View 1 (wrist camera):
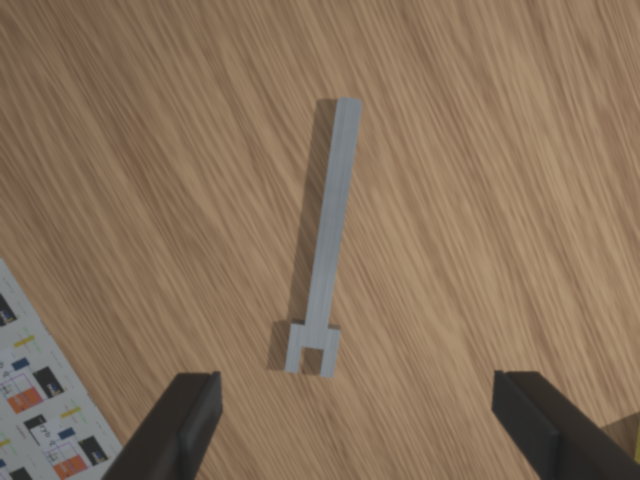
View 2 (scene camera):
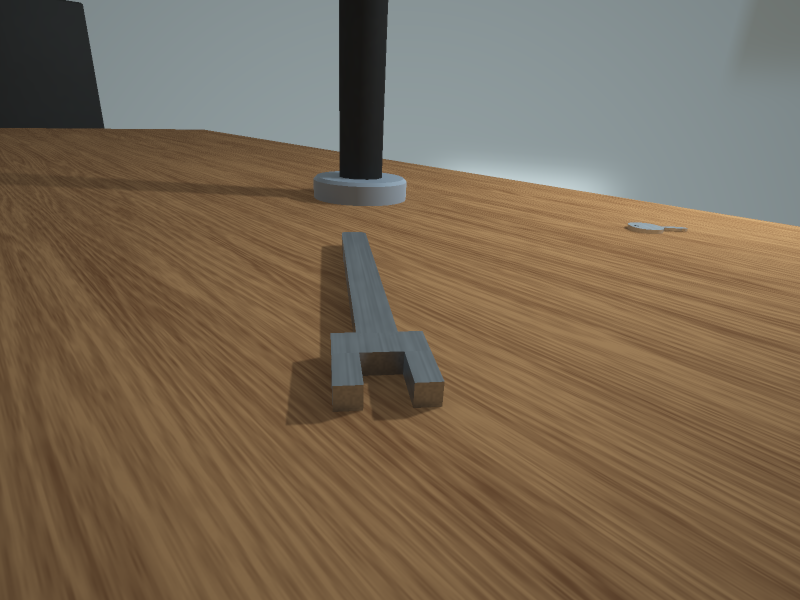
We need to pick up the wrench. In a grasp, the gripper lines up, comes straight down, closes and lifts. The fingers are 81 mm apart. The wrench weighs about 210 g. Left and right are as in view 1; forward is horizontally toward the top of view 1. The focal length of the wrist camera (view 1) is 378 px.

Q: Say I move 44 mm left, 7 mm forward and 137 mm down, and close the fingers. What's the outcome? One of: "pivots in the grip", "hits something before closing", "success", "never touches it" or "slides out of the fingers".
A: hits something before closing
